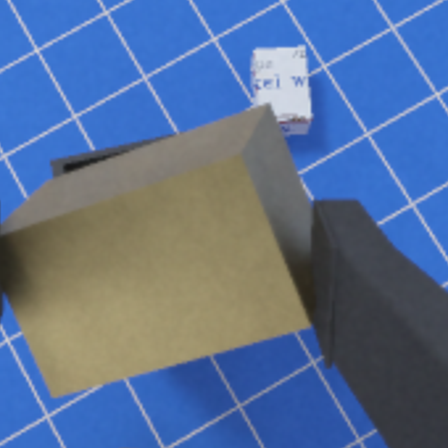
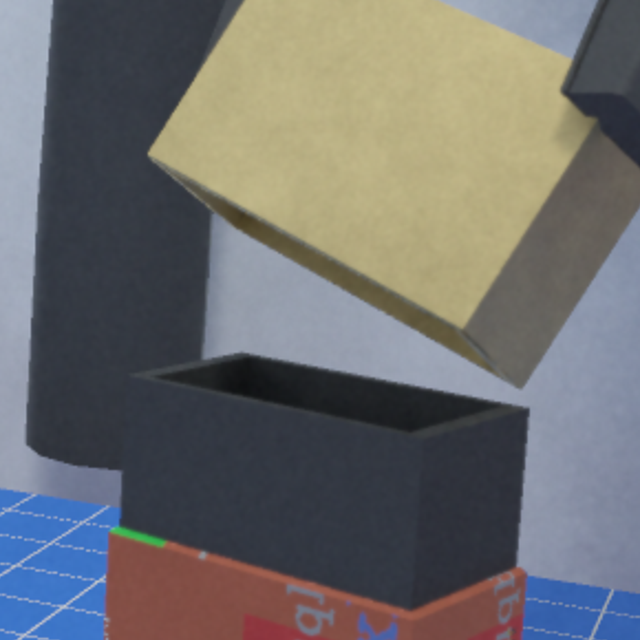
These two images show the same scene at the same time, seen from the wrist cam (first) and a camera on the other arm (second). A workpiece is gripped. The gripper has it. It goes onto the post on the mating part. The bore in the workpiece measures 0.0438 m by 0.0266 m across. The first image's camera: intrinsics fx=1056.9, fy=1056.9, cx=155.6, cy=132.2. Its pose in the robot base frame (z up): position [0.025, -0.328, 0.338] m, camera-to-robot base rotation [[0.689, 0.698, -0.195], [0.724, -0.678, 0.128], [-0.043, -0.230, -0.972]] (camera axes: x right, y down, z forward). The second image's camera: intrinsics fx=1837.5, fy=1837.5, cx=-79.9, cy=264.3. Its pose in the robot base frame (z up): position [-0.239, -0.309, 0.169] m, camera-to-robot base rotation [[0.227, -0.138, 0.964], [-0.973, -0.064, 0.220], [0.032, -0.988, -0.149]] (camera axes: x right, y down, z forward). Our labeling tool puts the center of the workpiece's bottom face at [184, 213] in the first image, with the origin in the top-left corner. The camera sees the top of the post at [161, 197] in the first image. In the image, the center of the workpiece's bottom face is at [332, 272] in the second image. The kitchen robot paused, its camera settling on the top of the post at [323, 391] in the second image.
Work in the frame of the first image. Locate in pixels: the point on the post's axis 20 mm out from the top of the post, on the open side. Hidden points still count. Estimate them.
[157, 179]

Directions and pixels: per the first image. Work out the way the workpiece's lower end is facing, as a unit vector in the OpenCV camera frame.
[0.24, -0.27, 0.93]

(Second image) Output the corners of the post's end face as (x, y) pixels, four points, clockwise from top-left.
[126, 375], [241, 352], [529, 407], [423, 438]

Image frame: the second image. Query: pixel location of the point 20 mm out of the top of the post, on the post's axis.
[333, 233]

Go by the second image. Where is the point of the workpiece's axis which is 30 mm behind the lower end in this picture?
[459, 74]

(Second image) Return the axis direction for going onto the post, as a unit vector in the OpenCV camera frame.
[-0.03, 0.99, 0.15]

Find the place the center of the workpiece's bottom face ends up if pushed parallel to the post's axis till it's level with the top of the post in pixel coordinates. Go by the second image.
[325, 379]

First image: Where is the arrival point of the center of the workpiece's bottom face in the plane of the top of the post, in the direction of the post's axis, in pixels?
[185, 224]

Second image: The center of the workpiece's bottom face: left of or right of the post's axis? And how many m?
Right, 0.0003 m

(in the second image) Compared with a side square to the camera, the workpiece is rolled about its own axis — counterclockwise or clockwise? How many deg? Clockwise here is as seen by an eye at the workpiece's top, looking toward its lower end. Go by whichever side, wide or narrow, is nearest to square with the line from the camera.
Clockwise, 24 deg

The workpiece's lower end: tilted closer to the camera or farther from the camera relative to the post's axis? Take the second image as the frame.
Closer

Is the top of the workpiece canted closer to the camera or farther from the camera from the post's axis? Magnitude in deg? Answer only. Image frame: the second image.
Farther, 14 deg

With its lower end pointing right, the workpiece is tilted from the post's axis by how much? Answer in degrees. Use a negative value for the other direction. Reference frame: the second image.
-28

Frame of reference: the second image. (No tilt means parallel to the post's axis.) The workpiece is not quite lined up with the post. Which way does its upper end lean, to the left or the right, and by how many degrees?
To the right, 28°

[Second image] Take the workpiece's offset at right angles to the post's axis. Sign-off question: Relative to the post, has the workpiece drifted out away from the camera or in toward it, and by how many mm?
Out away from the camera, 7.6 mm

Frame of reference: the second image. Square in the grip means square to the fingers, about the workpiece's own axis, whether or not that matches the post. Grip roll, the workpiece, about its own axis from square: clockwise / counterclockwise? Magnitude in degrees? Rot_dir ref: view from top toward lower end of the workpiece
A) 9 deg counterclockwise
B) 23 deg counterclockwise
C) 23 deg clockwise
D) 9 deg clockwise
B

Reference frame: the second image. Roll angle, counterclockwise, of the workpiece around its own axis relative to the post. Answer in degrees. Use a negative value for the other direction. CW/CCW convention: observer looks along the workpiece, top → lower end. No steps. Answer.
7

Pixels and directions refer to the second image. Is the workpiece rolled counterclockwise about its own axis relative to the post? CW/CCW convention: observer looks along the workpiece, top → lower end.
Yes

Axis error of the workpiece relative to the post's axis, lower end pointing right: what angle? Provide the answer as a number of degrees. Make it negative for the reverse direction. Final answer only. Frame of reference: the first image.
12

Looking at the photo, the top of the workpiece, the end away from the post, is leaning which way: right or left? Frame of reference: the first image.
left

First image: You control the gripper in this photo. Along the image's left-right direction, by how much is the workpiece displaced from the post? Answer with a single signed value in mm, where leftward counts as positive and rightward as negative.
-5.1 mm
